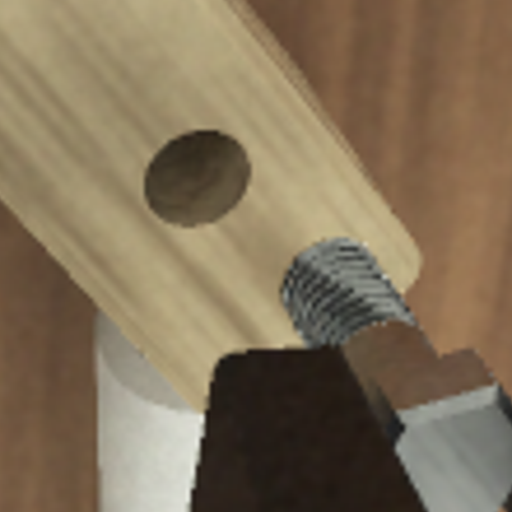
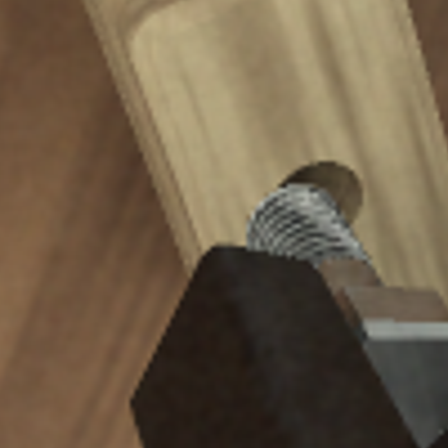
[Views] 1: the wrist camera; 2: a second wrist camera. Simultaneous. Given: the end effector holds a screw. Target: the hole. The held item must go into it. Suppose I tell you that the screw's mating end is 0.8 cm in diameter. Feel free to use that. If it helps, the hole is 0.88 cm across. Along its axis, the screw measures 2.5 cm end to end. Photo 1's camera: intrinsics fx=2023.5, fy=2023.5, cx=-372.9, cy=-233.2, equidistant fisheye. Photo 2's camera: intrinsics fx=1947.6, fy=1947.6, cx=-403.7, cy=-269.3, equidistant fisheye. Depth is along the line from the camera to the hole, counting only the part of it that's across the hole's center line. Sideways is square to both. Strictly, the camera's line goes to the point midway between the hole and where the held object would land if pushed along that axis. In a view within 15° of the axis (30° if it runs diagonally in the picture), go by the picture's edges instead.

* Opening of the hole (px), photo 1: (197, 179)
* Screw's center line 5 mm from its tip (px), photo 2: (308, 256)
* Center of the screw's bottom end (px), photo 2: (290, 224)
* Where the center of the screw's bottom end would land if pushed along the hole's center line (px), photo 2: (251, 157)
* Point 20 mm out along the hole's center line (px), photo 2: (395, 336)

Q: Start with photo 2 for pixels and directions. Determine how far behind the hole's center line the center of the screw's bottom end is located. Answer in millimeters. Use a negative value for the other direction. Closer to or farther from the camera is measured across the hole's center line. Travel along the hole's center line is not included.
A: -8.1

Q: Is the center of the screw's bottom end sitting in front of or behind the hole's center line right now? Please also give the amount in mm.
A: 8.1 mm in front
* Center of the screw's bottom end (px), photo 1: (326, 279)
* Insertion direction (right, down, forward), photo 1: [0.00, -0.30, 0.95]
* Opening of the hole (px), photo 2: (315, 206)
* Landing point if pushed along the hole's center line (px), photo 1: (286, 209)
